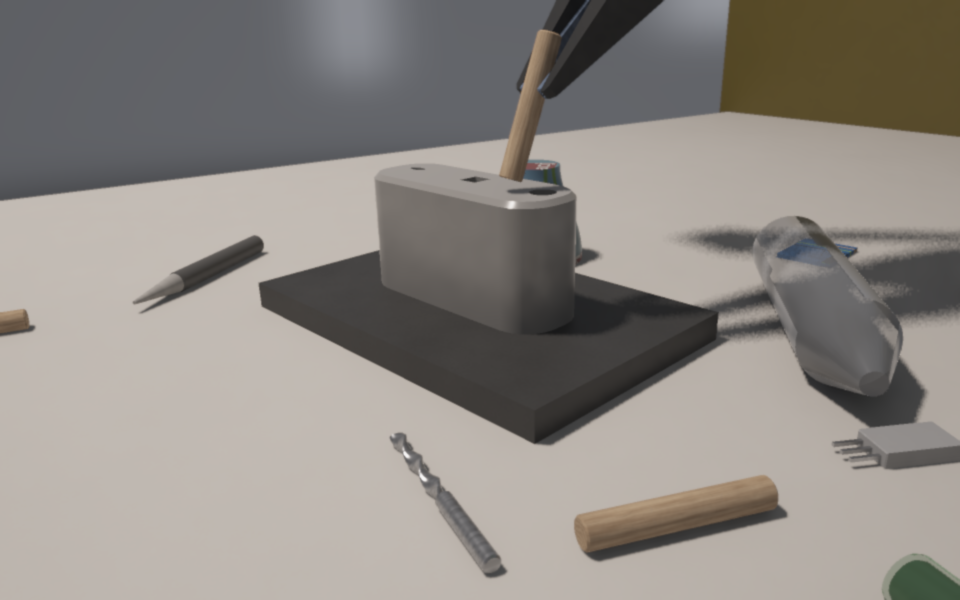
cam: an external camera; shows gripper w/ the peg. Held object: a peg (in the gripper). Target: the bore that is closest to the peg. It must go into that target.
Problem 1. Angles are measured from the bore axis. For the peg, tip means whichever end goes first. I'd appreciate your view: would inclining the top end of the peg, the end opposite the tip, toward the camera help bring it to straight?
Yes
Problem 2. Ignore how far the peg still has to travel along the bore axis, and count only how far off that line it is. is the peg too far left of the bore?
yes
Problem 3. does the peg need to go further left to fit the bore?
no
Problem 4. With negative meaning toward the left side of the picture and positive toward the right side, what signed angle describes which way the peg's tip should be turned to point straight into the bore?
+16°
